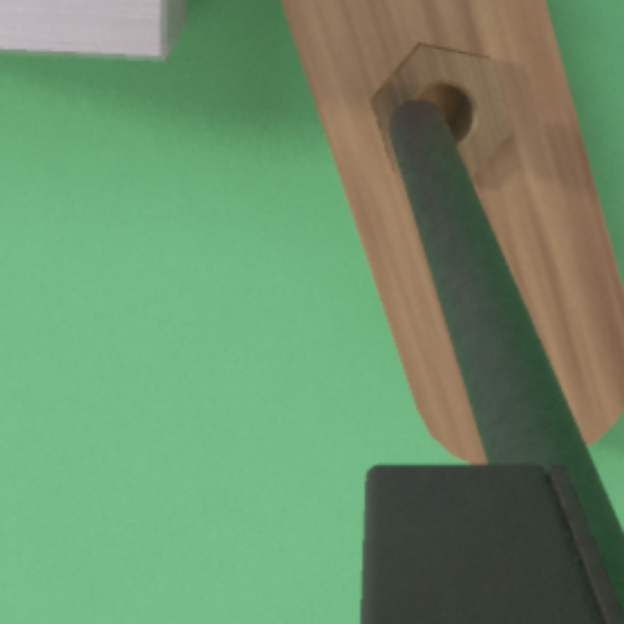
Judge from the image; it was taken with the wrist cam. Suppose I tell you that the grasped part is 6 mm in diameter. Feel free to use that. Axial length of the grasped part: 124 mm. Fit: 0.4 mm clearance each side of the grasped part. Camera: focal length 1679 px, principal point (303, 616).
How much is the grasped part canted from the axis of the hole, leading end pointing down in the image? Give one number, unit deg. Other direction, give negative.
-6
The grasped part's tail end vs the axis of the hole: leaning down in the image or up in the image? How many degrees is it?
down, 6°
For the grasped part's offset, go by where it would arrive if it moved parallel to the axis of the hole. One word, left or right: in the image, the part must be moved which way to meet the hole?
right
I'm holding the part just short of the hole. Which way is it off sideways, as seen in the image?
Left.
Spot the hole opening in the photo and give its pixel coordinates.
(442, 117)
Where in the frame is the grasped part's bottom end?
(417, 128)
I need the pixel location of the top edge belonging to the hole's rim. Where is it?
(443, 84)
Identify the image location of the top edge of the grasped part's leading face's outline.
(418, 99)
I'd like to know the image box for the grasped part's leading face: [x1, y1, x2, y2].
[388, 99, 445, 157]
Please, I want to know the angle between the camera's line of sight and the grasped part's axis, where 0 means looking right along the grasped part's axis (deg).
14°
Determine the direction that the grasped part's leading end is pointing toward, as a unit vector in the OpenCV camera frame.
[-0.03, -0.49, 0.87]
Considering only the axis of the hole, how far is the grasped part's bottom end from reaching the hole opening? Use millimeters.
Unclear when looking along the axis: probably 2 to 22 mm. A look from the side would help.
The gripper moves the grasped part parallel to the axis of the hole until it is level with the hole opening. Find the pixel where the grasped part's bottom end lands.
(410, 117)
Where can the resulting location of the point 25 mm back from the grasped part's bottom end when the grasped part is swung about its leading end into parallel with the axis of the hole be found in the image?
(440, 166)
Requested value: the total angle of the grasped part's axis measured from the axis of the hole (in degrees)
6°
